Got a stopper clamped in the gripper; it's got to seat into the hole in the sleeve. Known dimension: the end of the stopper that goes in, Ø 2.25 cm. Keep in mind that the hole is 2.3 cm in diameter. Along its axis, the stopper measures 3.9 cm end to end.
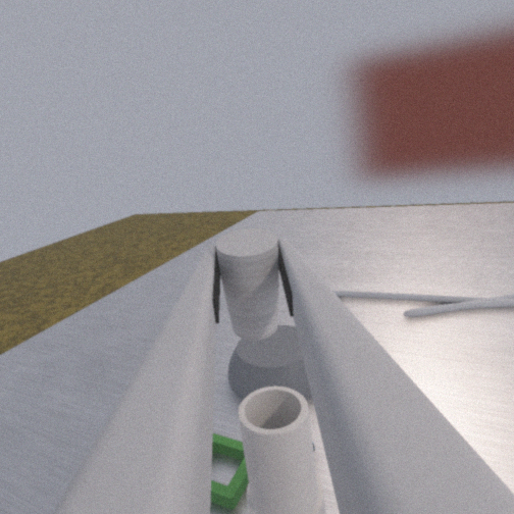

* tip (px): (255, 325)
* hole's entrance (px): (272, 408)
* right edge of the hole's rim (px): (300, 404)
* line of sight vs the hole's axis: 52°
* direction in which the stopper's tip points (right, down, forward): [0.10, 0.93, 0.37]
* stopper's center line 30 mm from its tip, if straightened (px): (245, 257)

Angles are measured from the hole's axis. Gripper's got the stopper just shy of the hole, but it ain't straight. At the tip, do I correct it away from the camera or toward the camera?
Toward

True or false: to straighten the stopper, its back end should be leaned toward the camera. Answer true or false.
false

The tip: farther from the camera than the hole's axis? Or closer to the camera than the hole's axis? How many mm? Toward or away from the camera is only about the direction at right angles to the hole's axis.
farther, 11.7 mm

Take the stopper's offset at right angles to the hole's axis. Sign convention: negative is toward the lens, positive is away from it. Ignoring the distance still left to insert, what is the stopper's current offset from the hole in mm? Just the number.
11.7

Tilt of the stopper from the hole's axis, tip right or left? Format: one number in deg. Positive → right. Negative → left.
-2

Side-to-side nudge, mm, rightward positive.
2.3 mm

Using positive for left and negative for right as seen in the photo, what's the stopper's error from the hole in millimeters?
+2.3 mm

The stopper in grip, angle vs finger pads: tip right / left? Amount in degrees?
0°
